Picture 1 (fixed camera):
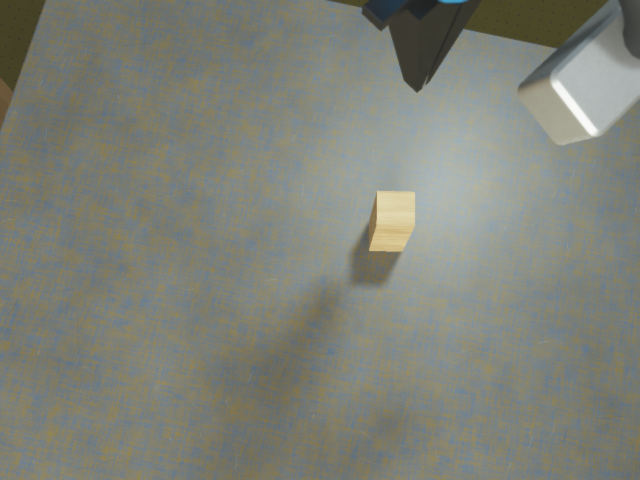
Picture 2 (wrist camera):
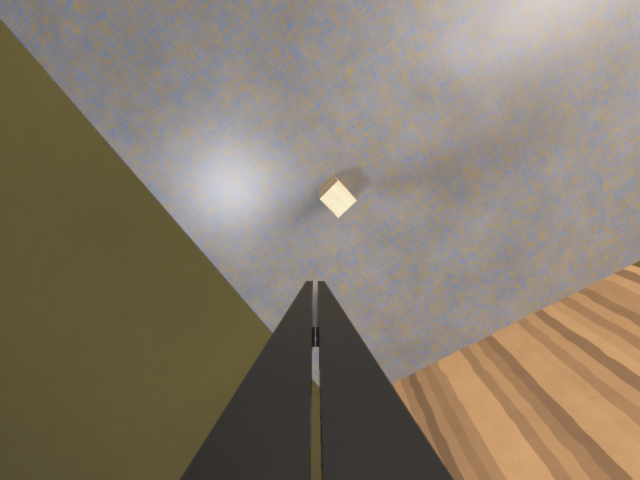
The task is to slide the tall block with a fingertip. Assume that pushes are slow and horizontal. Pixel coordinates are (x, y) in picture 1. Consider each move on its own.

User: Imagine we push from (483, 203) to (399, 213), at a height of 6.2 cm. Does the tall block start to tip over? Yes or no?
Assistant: Yes

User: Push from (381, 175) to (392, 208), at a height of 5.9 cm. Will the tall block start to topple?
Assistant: Yes.
